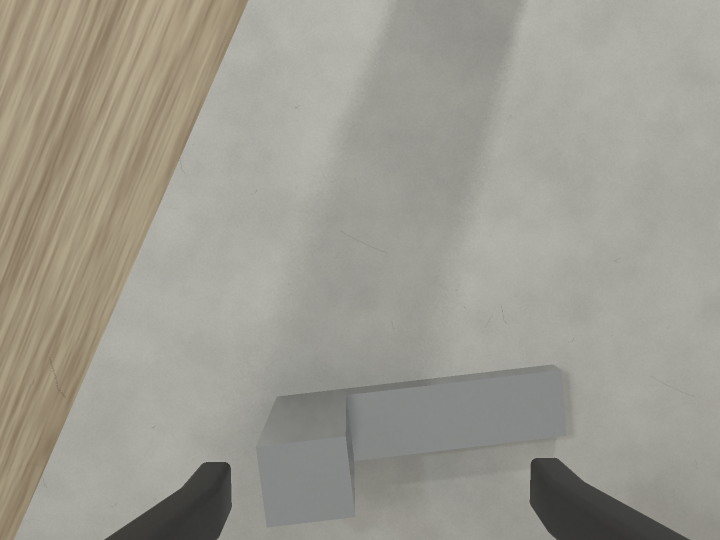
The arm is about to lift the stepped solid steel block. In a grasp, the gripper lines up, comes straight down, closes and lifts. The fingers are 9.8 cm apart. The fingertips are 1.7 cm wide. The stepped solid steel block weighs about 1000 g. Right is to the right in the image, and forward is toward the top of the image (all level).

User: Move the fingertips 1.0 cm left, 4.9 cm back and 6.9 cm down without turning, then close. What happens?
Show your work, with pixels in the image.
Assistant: Open fingertips: (244, 514) and (454, 511)
Their height above the table: 4.1 cm
Way in: clear.
The fingers overlap it by 2.3 cm from their tips.
They only catch its edge, so the first finger pushes it aside.
Answer: A finger catches its edge, and pushes it aside.

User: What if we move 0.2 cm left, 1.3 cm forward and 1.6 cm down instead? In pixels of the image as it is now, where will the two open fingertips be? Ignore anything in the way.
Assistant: (233, 429) and (509, 426)
